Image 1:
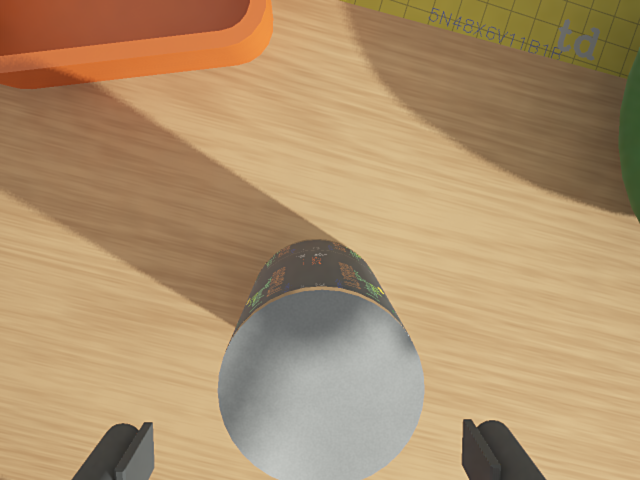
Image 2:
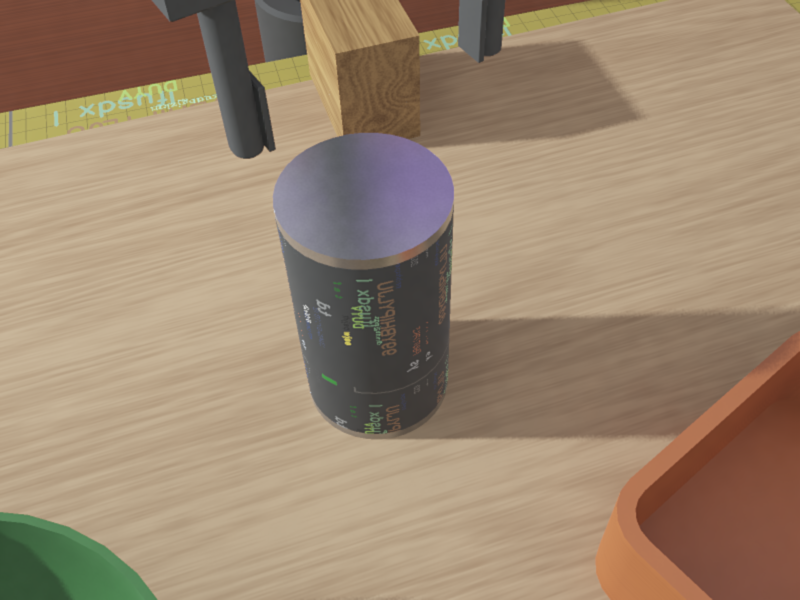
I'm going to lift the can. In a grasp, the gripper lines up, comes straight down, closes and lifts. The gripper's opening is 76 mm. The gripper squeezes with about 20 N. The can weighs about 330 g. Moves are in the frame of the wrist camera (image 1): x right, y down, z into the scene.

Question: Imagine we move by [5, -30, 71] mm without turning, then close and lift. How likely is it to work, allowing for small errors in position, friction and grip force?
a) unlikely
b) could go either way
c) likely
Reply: b

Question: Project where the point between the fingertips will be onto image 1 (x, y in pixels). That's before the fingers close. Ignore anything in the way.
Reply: [325, 295]

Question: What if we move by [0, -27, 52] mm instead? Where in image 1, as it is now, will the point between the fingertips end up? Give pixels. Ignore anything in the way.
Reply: [311, 309]

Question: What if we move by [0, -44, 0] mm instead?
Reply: [308, 263]
